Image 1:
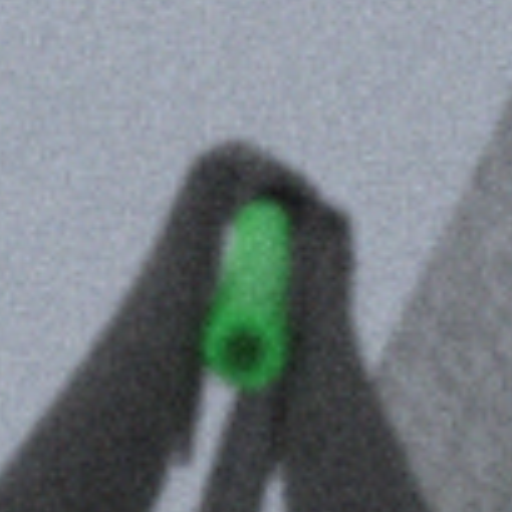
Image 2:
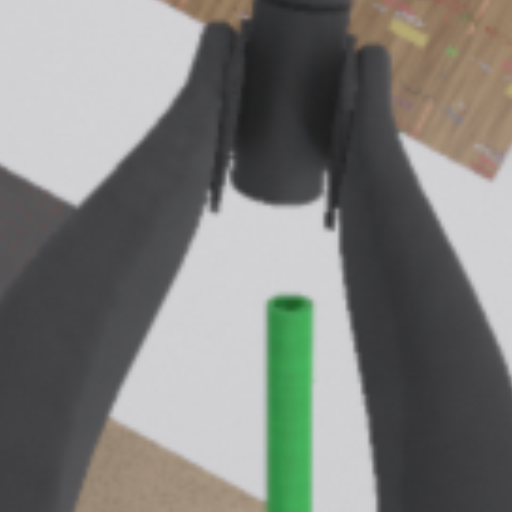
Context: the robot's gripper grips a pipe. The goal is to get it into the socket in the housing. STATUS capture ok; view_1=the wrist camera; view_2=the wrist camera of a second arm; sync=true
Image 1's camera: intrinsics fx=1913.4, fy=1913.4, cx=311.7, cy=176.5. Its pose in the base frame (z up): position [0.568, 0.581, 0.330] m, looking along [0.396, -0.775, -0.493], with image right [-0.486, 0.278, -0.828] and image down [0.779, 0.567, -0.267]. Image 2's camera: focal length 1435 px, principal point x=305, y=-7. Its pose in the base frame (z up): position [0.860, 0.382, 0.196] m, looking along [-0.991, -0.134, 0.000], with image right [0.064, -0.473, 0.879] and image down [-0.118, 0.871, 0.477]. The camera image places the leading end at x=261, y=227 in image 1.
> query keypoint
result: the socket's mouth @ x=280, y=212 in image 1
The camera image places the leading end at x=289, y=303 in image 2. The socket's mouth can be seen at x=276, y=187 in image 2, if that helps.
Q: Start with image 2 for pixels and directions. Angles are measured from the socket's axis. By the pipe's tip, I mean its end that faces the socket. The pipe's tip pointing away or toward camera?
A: away

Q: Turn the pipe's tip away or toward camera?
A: toward

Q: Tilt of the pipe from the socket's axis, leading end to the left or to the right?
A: Left

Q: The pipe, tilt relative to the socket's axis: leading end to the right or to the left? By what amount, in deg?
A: Left, 8 degrees

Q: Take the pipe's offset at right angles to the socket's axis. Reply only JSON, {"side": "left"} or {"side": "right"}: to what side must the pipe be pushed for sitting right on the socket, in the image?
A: {"side": "left"}
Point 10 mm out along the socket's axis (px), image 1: x=290, y=220
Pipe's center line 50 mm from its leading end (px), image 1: x=254, y=278
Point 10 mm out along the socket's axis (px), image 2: x=265, y=259
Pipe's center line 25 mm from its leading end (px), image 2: x=289, y=480
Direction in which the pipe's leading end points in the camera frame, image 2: [0.00, -0.97, -0.23]
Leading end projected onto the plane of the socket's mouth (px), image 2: x=305, y=198
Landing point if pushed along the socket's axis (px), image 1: x=248, y=215
